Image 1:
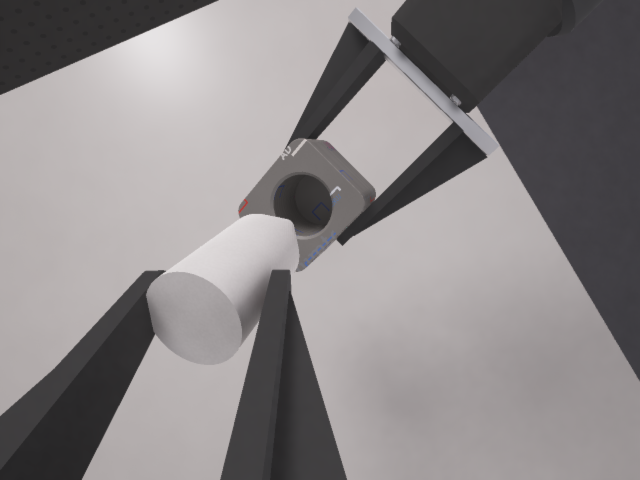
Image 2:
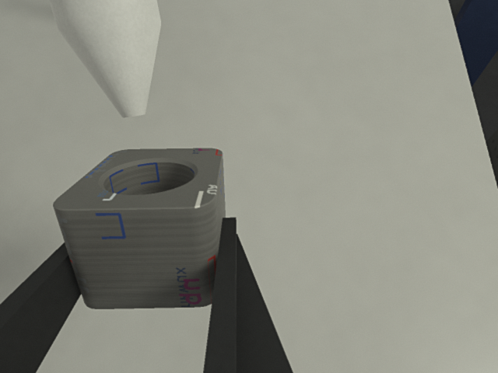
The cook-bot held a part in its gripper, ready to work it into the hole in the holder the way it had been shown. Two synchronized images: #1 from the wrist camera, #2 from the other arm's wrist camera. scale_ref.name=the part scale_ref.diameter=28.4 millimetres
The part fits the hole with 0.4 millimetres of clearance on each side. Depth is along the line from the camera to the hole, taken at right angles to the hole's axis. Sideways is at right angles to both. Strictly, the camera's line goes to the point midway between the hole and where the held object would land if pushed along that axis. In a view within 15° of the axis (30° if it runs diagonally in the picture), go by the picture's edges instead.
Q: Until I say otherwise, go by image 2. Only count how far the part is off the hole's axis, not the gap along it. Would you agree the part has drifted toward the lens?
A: No
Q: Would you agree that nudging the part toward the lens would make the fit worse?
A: No
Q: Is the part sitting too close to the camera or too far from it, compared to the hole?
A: Too far
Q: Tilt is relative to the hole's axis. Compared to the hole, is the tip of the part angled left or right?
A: Right.
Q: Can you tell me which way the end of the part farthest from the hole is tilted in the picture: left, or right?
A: Left
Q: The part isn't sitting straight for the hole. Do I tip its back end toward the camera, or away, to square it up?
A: Toward
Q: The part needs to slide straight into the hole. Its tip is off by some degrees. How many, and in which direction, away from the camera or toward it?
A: 7.9 degrees, toward the camera.
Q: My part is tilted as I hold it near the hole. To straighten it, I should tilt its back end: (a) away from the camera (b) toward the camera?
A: b
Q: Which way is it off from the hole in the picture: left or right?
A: Left
